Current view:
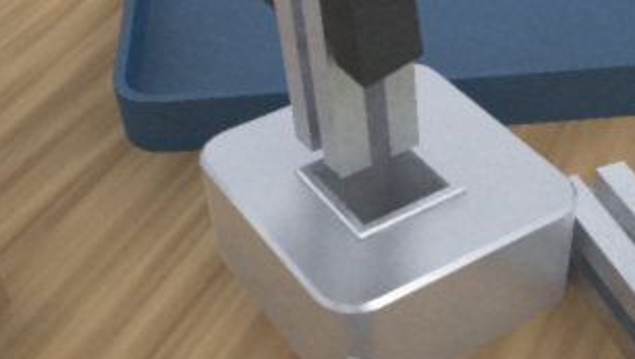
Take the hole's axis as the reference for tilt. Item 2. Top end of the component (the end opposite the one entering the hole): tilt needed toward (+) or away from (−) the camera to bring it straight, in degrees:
4°

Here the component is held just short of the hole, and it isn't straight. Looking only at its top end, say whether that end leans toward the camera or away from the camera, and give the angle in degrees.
Away from the camera, 4°

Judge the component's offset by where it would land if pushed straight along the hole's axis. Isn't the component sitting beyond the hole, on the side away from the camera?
Yes

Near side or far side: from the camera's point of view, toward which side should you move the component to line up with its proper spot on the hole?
Near side

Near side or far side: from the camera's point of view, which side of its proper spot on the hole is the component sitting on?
Far side

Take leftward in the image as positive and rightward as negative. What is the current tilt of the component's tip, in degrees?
-3°

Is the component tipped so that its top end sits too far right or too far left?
left

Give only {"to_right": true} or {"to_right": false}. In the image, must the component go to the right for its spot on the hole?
{"to_right": true}

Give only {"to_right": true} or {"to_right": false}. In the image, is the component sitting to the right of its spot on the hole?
{"to_right": false}

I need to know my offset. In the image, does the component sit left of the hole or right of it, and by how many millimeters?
Left of it, 3.4 mm
